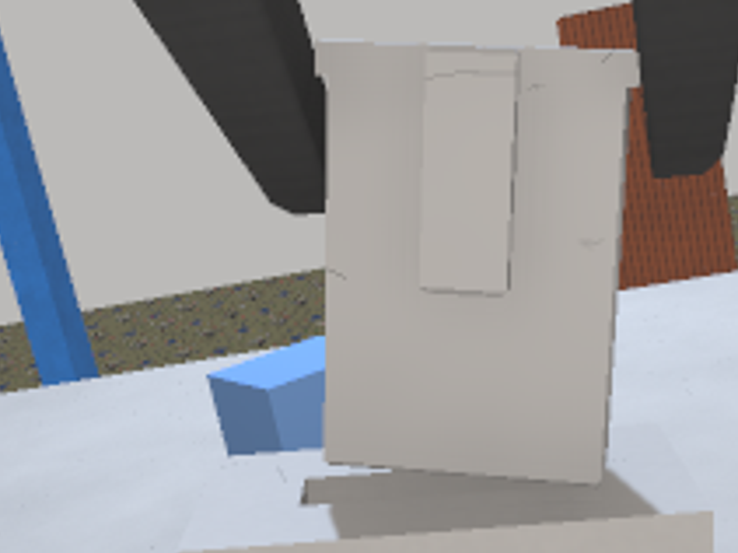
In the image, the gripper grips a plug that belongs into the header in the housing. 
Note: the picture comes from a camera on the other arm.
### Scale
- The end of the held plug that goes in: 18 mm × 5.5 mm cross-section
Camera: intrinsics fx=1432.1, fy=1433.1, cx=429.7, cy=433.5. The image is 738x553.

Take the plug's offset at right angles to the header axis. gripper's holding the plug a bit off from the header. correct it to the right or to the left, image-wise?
to the left

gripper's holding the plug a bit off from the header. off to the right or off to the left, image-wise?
to the right

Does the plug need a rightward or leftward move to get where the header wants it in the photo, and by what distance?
Leftward, 1.8 mm

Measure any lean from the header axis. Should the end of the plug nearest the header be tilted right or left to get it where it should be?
right

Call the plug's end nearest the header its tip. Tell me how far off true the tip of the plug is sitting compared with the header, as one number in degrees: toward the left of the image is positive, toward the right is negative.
6°

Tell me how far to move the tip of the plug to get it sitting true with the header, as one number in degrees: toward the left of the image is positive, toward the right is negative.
-6°
